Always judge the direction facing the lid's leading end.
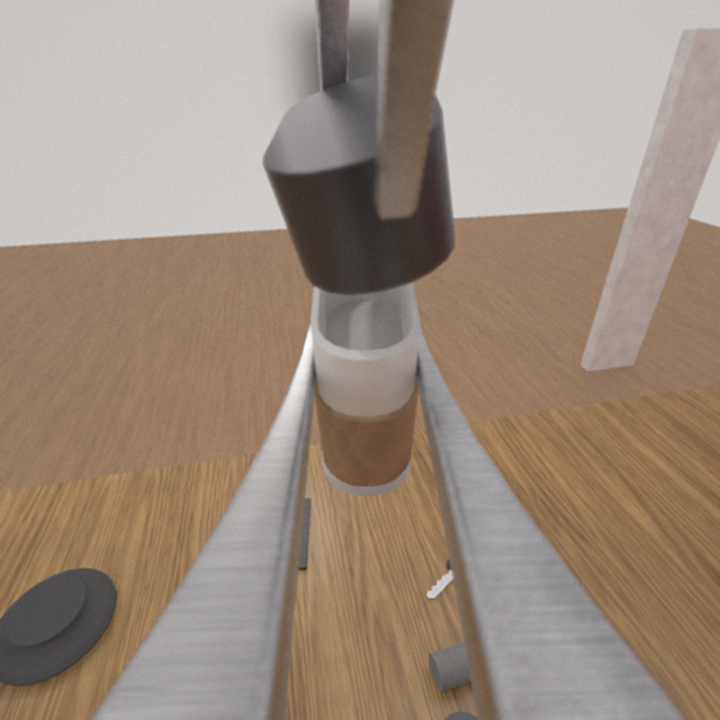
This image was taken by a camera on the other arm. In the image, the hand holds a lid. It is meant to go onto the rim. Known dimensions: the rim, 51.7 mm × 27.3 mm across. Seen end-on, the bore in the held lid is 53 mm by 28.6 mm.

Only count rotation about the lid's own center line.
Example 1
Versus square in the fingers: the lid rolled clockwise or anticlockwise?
anticlockwise
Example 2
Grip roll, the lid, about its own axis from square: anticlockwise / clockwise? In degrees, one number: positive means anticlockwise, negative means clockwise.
12.6
